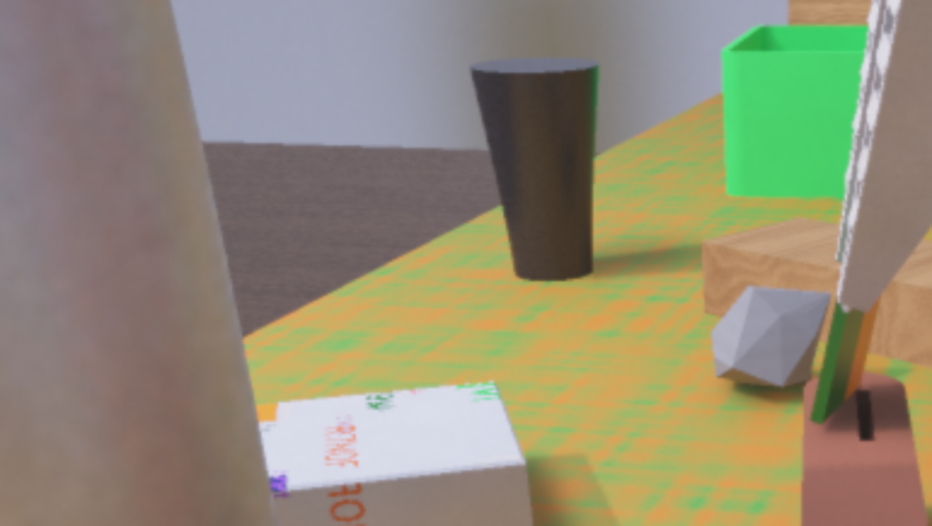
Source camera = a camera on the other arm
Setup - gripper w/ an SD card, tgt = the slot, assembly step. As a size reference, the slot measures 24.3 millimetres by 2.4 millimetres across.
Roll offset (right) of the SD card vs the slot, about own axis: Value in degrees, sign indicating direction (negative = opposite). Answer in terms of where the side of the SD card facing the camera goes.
-16
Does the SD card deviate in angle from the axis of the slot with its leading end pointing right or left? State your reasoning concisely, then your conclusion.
Leading end at (835, 403)
10 mm back along its center line: (849, 344)
If it were straight, that would be at (835, 343)
The difference has a component of 13.3 px right
At about 6.25 px/mm, that's 13.3 / 6.25 = 2.1 mm
Its upper end leans asin(2.1 / 10) = 12° that way, so its leading end points left
So: left
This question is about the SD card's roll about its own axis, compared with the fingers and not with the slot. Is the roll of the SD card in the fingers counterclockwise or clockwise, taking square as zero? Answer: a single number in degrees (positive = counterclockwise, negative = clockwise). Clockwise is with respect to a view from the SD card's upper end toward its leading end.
-16
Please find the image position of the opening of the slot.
(864, 414)
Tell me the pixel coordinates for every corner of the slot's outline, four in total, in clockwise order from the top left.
(855, 390), (869, 390), (874, 440), (859, 440)
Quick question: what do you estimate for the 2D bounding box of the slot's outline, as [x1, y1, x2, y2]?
[855, 390, 874, 440]
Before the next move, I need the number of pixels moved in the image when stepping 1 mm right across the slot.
6.2
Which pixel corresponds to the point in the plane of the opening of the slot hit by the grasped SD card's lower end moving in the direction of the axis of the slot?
(835, 408)
